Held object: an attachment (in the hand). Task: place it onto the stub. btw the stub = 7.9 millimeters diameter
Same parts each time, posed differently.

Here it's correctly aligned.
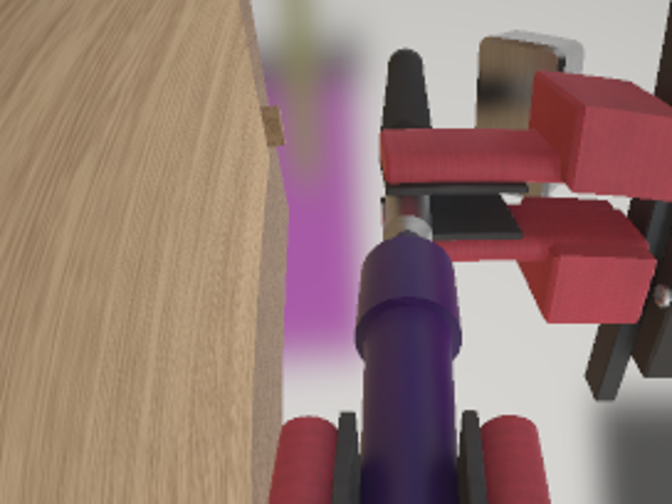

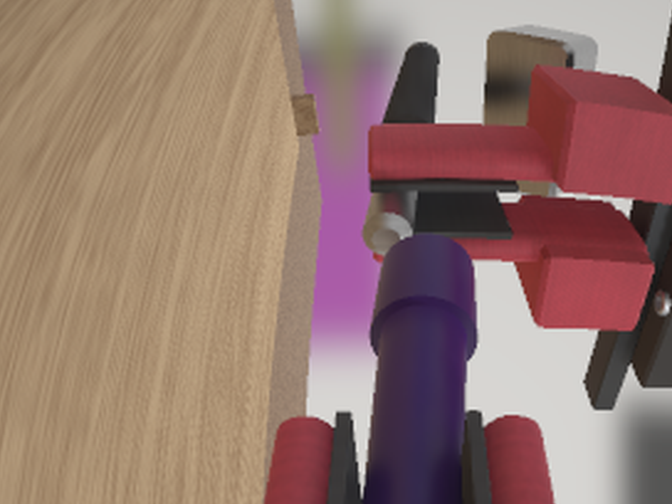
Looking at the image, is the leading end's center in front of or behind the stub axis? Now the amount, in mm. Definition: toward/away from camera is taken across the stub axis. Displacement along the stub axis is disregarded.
0.3 mm behind
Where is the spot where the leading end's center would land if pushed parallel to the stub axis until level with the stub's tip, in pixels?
[429, 246]
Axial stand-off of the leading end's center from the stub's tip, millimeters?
7.4 mm

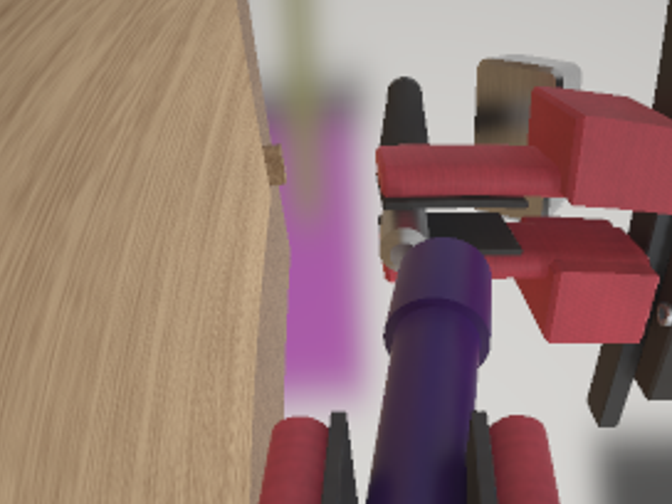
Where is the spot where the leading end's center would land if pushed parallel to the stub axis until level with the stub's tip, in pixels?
[442, 256]
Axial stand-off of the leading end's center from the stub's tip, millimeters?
6.6 mm
